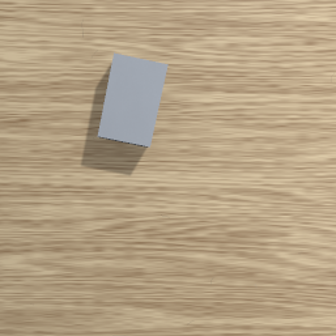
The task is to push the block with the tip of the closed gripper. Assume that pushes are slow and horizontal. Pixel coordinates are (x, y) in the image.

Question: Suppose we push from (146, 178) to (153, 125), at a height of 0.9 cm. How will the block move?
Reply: It slides, and turns counterclockwise by about 15° (seen from above).
